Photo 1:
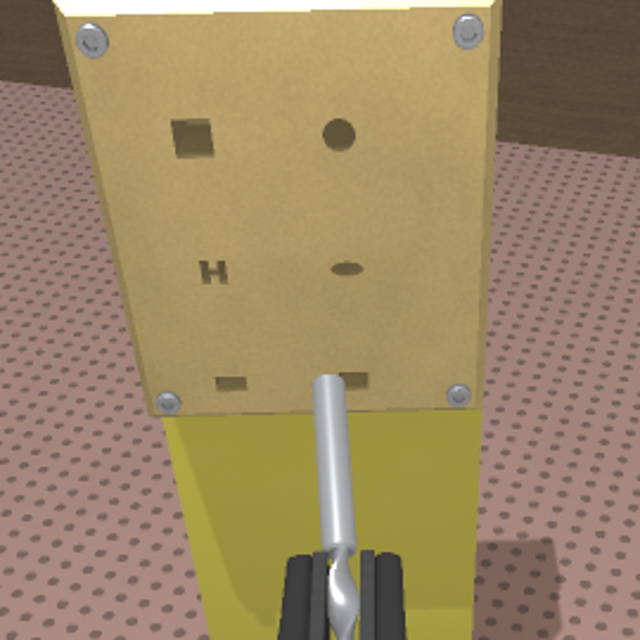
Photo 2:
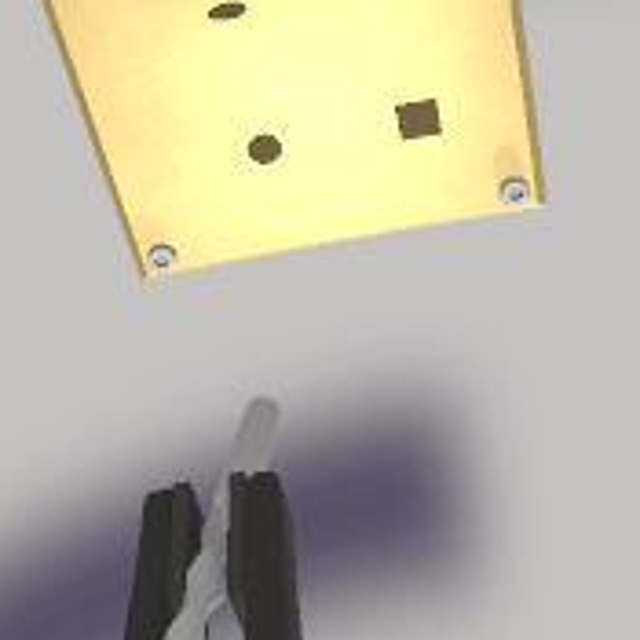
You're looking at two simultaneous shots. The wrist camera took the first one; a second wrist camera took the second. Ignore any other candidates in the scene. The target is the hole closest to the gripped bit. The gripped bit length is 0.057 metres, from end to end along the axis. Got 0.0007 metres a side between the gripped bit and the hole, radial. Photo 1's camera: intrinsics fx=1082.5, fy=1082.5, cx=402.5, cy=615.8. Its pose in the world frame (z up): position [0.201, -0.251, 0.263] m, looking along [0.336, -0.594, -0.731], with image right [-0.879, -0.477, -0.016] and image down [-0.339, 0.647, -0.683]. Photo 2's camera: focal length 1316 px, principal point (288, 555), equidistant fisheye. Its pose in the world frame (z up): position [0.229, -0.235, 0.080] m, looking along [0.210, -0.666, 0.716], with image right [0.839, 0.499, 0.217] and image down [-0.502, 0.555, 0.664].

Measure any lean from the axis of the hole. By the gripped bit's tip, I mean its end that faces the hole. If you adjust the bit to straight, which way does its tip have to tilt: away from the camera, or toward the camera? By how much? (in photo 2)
Toward the camera, 17 degrees
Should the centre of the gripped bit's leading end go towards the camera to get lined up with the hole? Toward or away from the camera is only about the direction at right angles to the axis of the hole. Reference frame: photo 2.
no
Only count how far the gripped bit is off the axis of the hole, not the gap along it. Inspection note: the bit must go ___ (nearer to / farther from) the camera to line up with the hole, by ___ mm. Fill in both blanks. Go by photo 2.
Farther from, 3 mm
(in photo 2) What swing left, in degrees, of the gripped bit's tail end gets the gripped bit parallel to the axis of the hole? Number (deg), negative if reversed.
-7
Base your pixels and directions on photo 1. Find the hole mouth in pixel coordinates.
(339, 135)
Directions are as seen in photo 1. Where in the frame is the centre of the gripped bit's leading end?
(328, 381)
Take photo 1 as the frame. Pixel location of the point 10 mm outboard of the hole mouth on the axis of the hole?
(337, 160)
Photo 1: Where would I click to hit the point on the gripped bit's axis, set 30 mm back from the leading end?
(342, 585)
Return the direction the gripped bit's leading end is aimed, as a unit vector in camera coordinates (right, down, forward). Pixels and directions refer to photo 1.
[-0.08, -0.91, 0.41]
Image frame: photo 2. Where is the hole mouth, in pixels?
(264, 149)
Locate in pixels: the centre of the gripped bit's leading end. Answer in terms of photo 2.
(263, 412)
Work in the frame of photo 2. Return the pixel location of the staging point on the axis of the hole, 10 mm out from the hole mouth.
(265, 180)
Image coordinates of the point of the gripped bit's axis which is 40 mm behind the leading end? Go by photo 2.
(208, 580)
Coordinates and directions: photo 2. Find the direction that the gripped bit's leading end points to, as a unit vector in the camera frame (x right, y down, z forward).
[0.11, -0.49, 0.86]
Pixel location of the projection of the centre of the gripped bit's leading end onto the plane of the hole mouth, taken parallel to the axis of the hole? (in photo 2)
(261, 134)
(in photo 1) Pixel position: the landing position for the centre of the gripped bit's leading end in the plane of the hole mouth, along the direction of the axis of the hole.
(339, 151)
